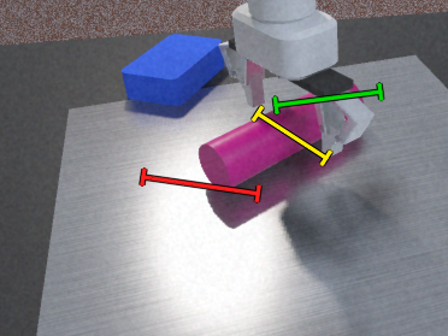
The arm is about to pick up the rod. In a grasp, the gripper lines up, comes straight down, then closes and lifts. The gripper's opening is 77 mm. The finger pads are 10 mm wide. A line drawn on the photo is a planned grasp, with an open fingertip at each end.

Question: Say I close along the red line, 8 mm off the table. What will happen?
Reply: A finger catches its edge, and pushes it aside.
